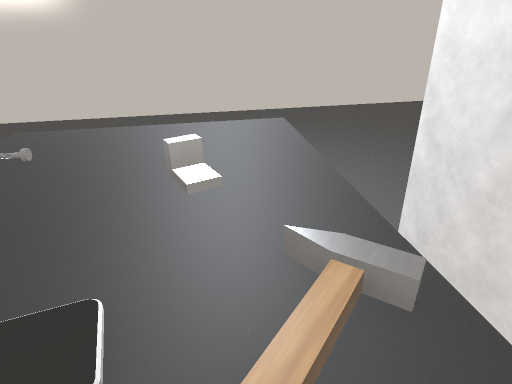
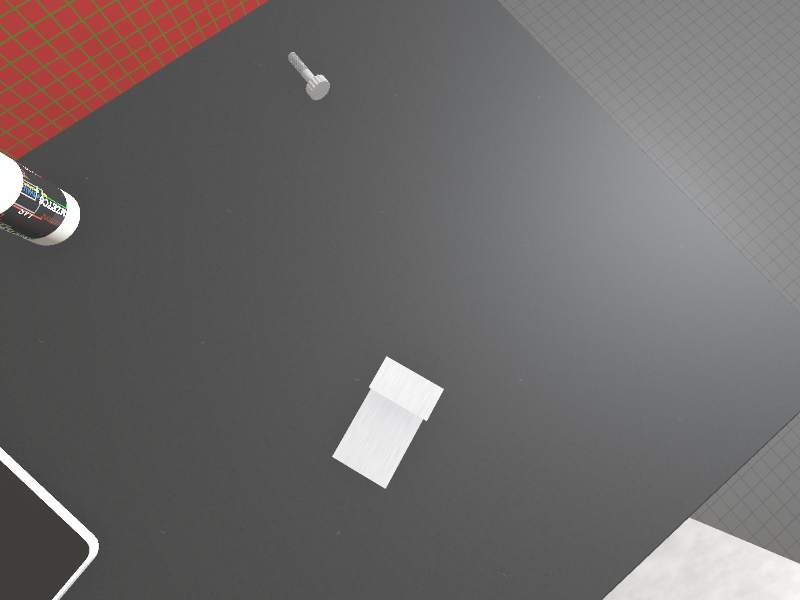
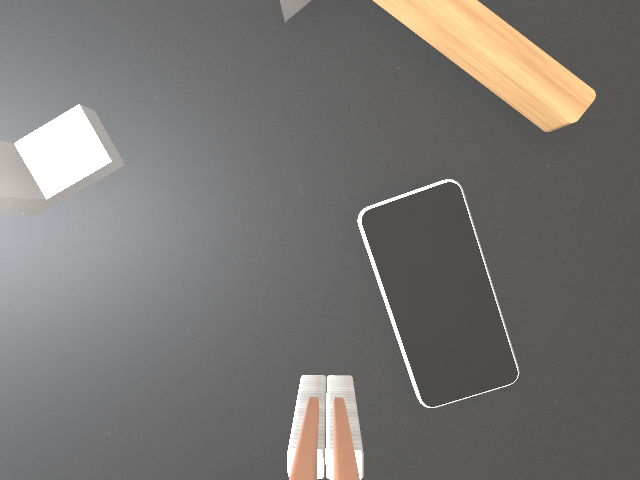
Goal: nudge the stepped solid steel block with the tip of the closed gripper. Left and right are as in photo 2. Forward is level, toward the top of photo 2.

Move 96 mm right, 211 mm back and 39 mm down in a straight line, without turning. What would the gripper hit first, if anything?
Nothing
